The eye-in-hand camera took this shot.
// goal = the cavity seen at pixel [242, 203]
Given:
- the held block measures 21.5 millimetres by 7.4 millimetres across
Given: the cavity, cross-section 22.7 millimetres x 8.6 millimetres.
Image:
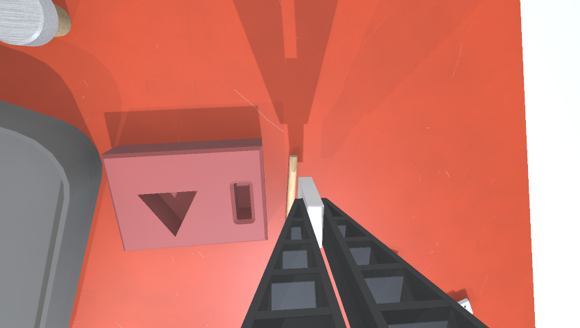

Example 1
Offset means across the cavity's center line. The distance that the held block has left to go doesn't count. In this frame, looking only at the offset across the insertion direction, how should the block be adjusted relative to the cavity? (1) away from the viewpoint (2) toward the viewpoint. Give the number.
1
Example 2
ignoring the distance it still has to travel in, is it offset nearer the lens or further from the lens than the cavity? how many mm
nearer the lens, 2 mm
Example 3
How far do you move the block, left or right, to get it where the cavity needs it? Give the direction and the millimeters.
35 mm left
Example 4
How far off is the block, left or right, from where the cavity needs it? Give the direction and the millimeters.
35 mm right
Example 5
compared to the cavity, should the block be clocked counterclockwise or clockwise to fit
counterclockwise
